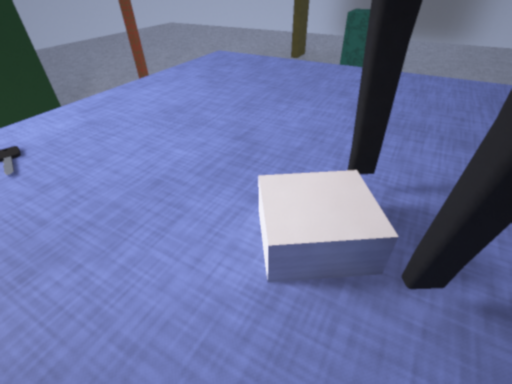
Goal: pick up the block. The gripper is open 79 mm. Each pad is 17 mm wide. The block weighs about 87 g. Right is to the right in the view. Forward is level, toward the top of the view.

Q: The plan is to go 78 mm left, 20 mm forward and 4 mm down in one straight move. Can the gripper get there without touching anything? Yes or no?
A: No
